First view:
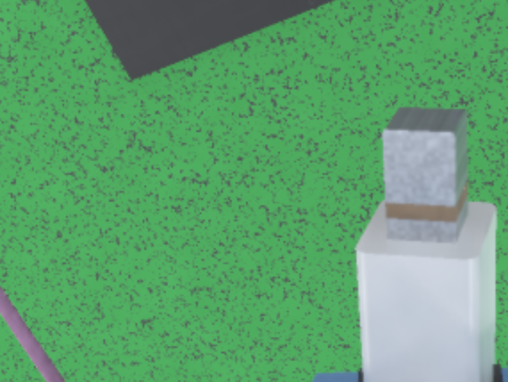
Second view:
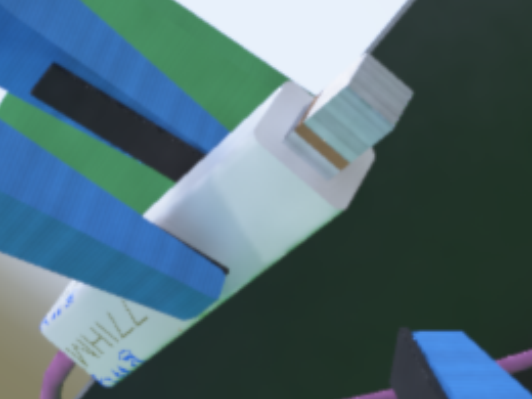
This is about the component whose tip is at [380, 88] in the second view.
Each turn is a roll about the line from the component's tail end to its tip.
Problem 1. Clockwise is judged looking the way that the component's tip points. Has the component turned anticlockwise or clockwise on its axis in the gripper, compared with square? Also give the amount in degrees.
anticlockwise, 12°
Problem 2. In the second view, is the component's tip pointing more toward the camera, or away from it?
toward
